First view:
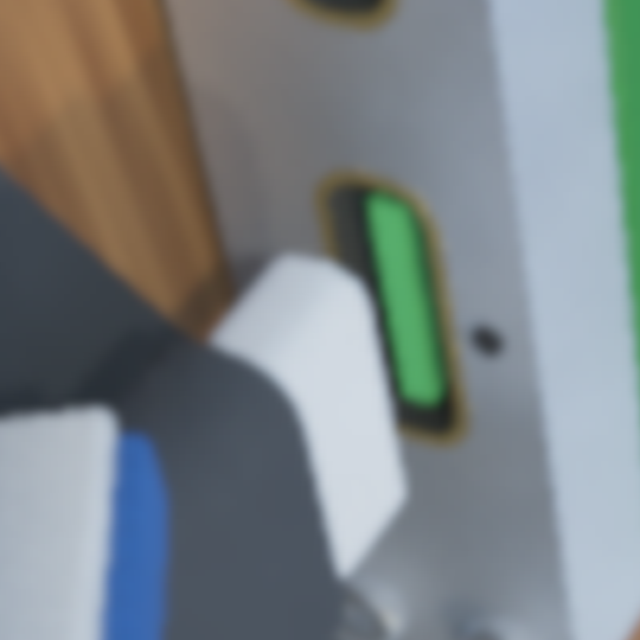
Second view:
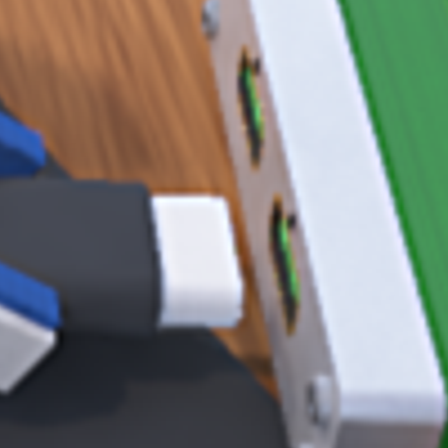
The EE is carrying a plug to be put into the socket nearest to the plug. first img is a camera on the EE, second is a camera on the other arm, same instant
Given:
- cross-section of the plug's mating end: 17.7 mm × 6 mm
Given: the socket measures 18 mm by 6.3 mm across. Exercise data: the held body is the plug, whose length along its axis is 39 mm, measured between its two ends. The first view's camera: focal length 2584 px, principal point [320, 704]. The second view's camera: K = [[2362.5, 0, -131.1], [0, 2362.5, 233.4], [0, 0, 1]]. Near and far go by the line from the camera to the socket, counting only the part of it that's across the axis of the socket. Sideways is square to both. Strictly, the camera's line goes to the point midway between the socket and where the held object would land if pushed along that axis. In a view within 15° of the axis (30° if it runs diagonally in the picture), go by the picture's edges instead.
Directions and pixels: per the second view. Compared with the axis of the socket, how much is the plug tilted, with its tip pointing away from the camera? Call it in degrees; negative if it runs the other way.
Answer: 0
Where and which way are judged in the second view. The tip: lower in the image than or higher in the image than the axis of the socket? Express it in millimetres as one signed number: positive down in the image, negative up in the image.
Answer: 0.0
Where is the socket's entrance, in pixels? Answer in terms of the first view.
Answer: [394, 314]
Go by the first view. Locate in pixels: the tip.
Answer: [340, 384]
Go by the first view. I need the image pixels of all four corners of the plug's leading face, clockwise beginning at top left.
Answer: [265, 245], [363, 270], [410, 513], [319, 486]
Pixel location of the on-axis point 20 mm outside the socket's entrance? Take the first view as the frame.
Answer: [206, 556]
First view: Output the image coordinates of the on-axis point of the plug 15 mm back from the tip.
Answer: [195, 570]
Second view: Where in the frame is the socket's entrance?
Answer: [283, 263]
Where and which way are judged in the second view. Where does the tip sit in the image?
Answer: [229, 261]
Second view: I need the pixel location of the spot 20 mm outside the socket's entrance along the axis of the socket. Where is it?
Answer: [105, 257]
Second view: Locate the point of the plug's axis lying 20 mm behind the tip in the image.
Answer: [50, 255]
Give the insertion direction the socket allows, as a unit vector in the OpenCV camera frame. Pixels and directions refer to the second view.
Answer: [1.00, 0.04, 0.04]
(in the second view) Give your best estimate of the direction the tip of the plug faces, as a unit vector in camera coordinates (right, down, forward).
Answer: [1.00, 0.04, 0.04]
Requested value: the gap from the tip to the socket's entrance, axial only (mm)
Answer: 6.1 mm
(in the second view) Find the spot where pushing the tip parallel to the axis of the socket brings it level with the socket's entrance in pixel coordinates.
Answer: [283, 263]
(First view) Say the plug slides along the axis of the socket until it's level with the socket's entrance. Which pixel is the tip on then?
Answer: [394, 314]
